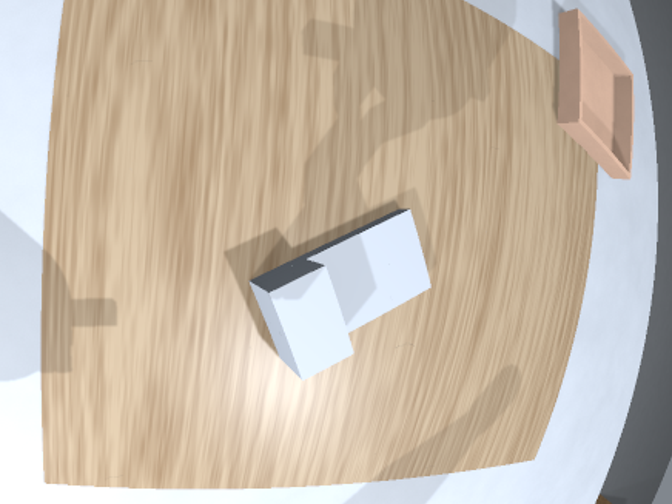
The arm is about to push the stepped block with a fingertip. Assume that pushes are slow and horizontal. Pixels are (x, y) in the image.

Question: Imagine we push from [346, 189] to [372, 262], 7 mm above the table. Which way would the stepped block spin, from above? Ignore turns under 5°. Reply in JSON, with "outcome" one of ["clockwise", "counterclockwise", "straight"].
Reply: {"outcome": "clockwise"}
